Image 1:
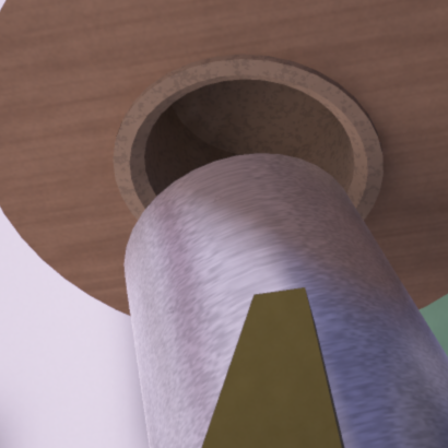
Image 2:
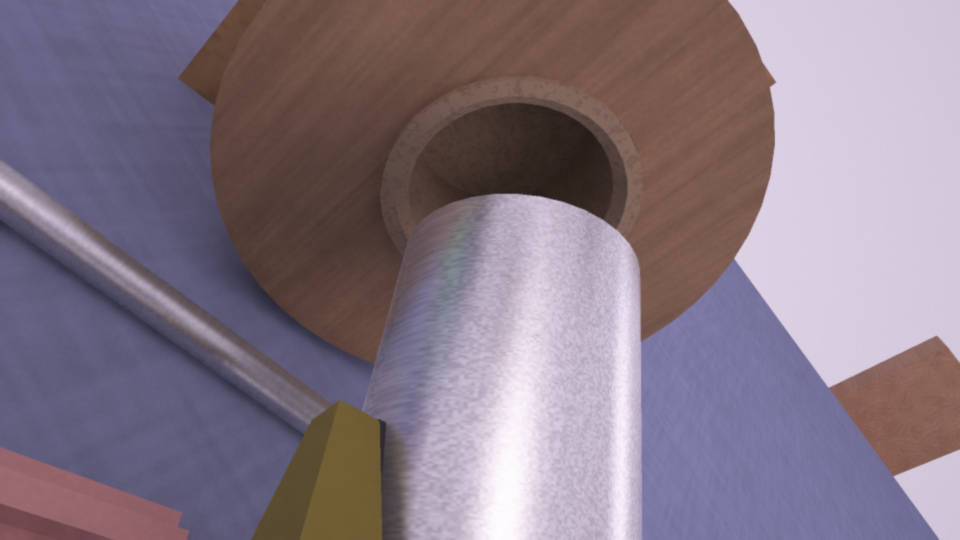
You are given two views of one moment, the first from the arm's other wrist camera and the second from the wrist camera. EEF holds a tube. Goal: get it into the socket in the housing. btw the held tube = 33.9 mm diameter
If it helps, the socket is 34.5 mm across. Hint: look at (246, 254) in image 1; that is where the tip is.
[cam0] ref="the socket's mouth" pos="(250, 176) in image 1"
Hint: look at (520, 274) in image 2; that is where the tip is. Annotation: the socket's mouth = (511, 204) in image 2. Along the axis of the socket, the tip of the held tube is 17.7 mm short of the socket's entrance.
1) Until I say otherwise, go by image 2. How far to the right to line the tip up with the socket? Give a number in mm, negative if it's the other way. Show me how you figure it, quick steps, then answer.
Tip at (520, 274), socket at (511, 204)
Gap along the axis ≈ 17.7 mm
Pushed straight in, it lands at (511, 204)
Its miss has a component of 0.6 px to the left
Scale that way ≈ 6.0 px/mm
Offset = 0.6 / 6.0 = 0.1 mm
So: +0.1
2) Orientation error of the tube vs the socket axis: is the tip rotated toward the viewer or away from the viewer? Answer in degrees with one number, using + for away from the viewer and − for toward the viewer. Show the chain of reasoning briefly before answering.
If it were straight, the tube would be seen about 41° from end-on
It's seen about 54° from end-on
Its back end leans 54 - 41 = 13° away from the viewer, so its tip points toward the viewer
So: -13
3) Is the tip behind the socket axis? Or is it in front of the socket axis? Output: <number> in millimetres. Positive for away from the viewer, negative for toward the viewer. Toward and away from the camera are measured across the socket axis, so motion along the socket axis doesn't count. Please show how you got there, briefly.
Image 2: tip at (520, 274), socket at (511, 204)
Image 1: tip at (246, 254), socket at (250, 176)
Let g be the gap along the axis, d the offset away from image 2's camera, and s the offset to the right in image 2
s ≈ -0.1 mm
In image 2 it looks 10.2 mm out along the axis: 0.57 g + 0.82 d = 10.2
In image 1 it looks 11.3 mm out along the axis: 0.64 g - 0.72 d - 0.26 s = 11.3
Solving: g = 17.7 mm, d = 0.1 mm
So: +0.1
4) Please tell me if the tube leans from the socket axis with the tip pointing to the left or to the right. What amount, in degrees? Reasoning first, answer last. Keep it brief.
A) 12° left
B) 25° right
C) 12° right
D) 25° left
Tip at (520, 274)
30 mm back along its center line: (493, 479)
If it were straight, that would be at (543, 453)
The difference has a component of 54.4 px to the left
At about 8.78 px/mm, that's 54.4 / 8.78 = 6.2 mm
Its back end leans asin(6.2 / 30) = 12° that way, so its tip points to the right
So: C
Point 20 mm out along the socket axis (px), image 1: (244, 266)
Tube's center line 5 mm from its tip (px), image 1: (254, 277)
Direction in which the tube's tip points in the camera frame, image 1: [-0.31, -0.54, 0.79]
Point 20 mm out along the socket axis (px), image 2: (522, 284)
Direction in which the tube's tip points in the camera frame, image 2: [0.14, -0.80, 0.59]
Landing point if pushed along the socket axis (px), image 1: (250, 176)
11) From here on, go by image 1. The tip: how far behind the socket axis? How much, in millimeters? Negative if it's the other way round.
0.0
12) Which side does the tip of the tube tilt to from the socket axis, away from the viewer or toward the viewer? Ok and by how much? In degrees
7° away
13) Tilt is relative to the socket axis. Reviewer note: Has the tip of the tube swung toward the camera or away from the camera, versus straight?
The tip has swung 7° away from the camera.
